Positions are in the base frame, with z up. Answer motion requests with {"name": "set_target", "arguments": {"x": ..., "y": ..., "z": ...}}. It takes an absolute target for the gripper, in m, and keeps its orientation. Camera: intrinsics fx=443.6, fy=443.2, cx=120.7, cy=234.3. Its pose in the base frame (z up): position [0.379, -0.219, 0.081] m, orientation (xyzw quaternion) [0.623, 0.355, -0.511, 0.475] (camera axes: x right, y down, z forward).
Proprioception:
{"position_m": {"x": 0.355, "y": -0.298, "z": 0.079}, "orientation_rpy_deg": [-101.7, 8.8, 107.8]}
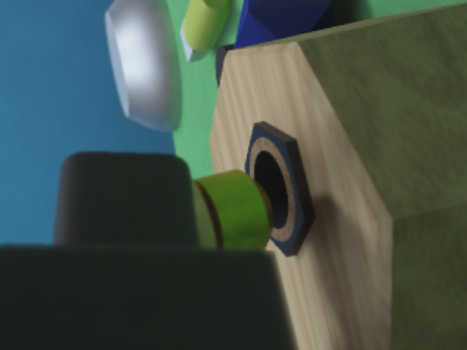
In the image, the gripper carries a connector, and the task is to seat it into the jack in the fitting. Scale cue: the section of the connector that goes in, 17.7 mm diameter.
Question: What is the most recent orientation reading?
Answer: [-101.7, 8.8, 107.8]

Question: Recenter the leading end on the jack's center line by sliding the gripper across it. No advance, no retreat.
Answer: {"name": "set_target", "arguments": {"x": 0.347, "y": -0.310, "z": 0.079}}
